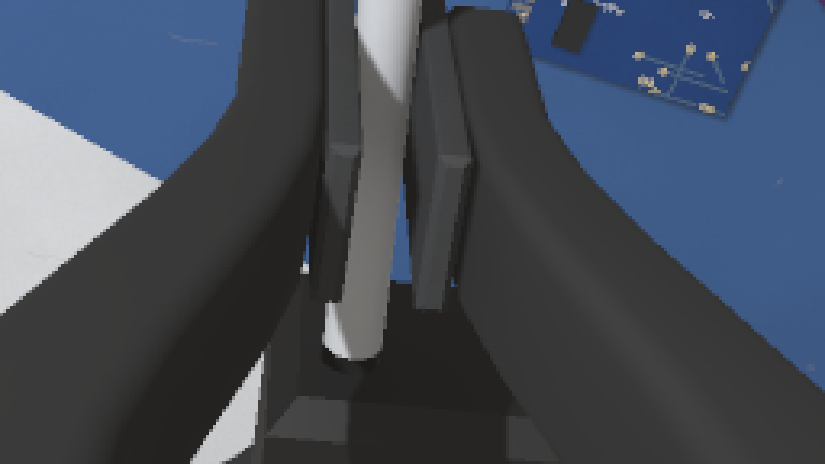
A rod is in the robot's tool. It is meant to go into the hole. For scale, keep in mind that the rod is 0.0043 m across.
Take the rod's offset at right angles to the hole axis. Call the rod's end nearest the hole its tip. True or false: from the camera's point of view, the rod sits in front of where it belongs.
True
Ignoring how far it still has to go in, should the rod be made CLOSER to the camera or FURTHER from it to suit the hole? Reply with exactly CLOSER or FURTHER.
FURTHER
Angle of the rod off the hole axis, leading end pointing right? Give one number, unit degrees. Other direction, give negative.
+2
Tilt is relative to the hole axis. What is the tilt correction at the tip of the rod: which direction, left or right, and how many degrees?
Left, 2°
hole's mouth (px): (349,355)
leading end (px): (353,341)
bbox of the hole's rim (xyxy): [319, 337, 380, 374]
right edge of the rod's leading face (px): (382,345)
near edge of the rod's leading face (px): (350,359)
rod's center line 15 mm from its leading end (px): (372,163)
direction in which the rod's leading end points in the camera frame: [-0.09, 0.93, 0.35]
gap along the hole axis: 1.9 mm
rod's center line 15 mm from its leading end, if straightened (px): (379,163)
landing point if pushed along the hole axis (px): (350,363)
